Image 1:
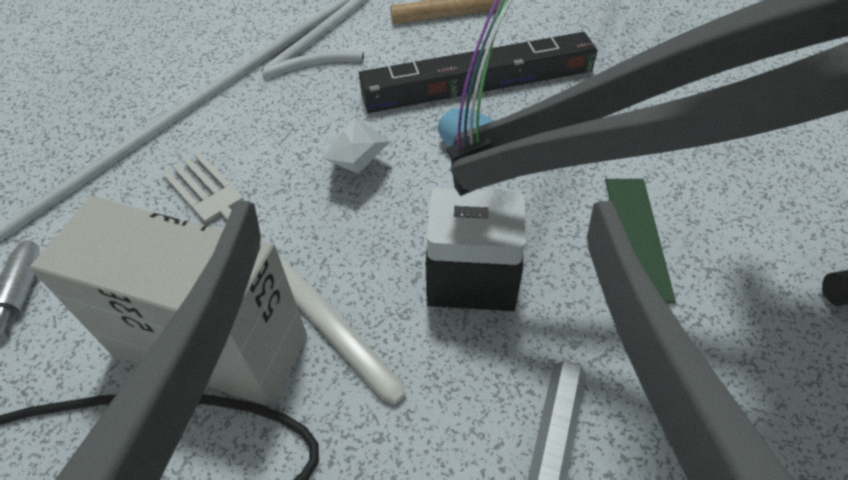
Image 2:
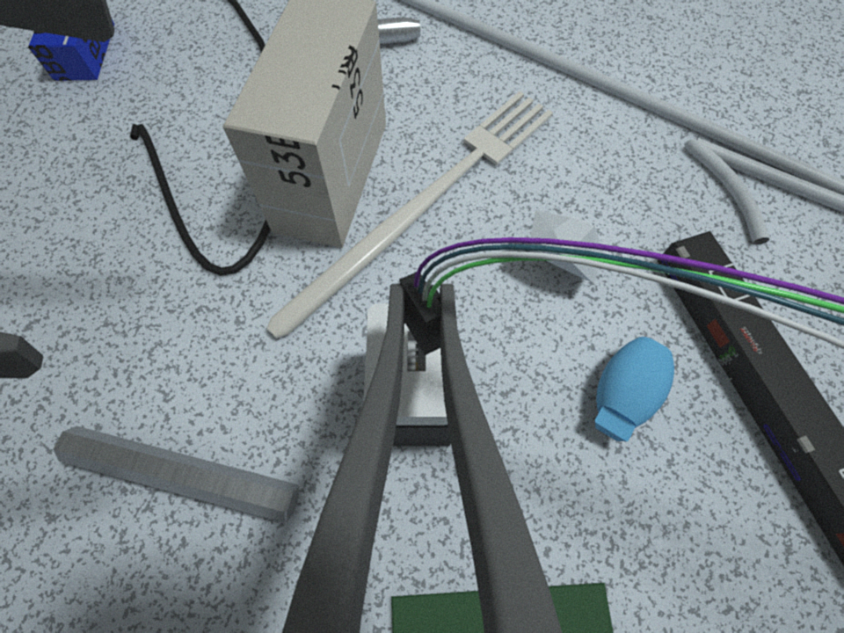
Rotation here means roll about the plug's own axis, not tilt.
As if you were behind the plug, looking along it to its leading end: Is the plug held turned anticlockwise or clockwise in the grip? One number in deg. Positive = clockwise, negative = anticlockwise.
-28
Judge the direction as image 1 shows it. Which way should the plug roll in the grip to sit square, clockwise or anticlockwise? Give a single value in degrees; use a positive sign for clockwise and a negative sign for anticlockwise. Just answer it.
28
